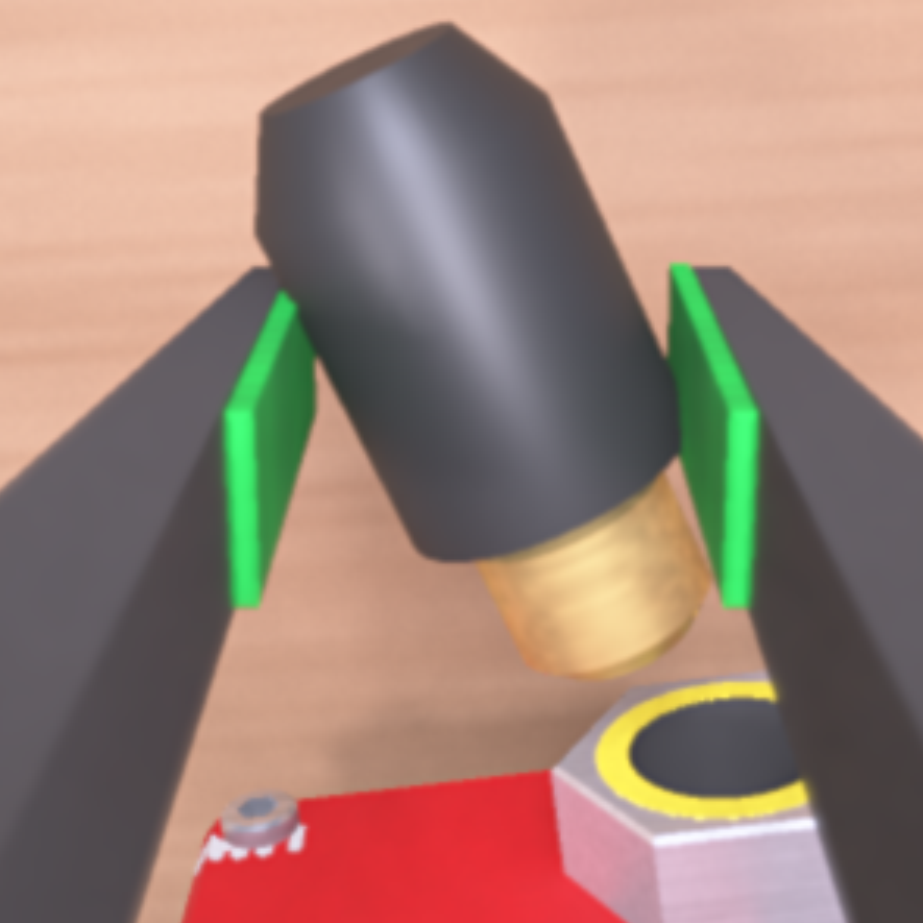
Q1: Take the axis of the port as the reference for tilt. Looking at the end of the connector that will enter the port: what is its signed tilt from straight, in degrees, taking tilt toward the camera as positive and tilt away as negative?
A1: -2.2°

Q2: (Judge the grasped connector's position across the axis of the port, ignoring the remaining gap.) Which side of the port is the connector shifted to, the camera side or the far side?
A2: The camera side, 3.6 mm.

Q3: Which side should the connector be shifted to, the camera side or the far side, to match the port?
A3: The far side, 3.6 mm.

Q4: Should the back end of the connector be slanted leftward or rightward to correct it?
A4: It should be slanted rightward.

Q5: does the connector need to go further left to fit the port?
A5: no

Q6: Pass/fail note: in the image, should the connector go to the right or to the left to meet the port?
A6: To the right

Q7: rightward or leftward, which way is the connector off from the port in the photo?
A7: leftward
